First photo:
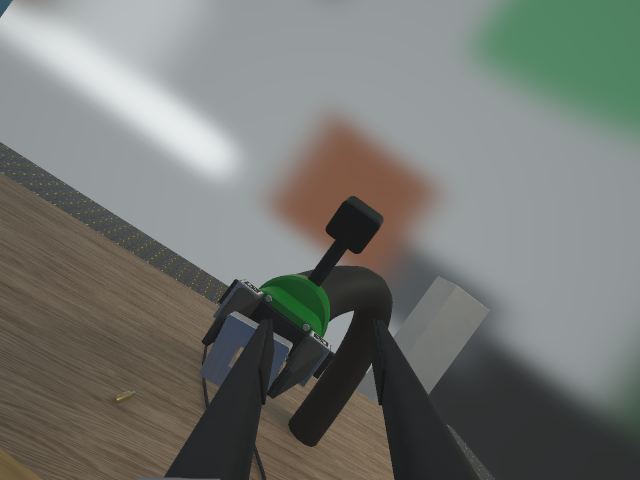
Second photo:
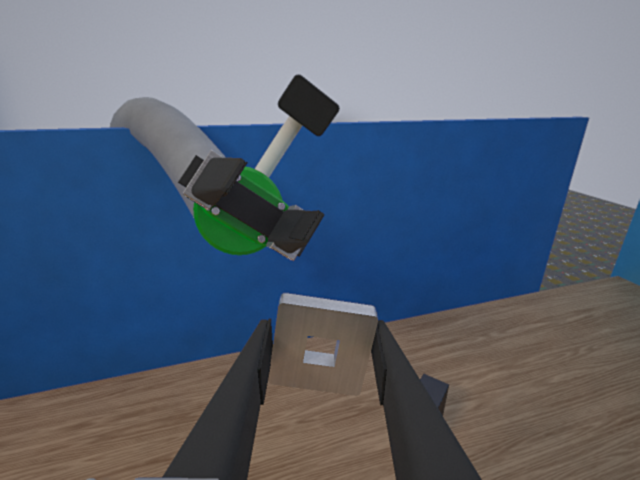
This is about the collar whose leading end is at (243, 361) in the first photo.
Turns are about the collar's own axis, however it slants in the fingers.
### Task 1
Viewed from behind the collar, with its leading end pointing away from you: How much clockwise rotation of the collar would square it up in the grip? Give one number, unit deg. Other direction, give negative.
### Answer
-8.8
